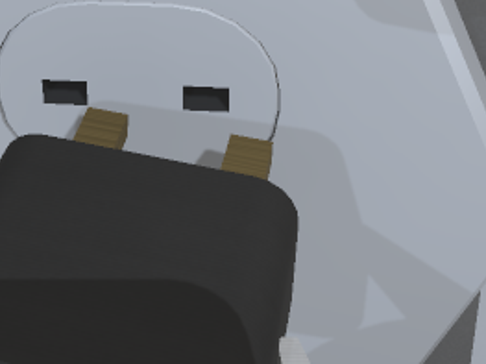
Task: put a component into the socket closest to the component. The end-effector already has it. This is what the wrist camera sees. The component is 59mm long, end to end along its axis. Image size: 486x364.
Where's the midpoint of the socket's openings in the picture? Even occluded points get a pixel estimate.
[134, 95]
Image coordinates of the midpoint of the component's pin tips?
[179, 132]
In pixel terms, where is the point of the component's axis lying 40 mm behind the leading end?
[105, 338]
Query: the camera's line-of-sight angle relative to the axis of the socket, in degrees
41°
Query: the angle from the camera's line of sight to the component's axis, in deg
39°
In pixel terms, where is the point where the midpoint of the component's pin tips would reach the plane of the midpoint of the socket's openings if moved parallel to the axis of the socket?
[181, 109]
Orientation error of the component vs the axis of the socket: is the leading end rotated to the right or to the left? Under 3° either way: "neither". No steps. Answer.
Right
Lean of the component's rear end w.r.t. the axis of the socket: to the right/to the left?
Left
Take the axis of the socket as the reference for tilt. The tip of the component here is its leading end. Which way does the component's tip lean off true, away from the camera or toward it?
Away
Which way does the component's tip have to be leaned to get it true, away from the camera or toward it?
Toward
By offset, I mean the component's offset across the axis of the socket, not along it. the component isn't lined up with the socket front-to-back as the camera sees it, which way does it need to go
forward, toward the camera
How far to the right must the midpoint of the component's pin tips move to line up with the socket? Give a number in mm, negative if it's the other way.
-7.3
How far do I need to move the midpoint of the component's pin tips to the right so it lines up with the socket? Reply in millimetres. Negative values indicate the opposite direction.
-7.3
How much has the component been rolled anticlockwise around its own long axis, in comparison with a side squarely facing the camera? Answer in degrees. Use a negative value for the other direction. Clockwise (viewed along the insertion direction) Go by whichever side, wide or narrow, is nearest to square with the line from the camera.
14
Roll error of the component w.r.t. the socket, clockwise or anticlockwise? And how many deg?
Clockwise, 2°
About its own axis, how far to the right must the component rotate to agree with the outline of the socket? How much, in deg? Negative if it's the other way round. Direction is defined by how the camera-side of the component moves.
-2
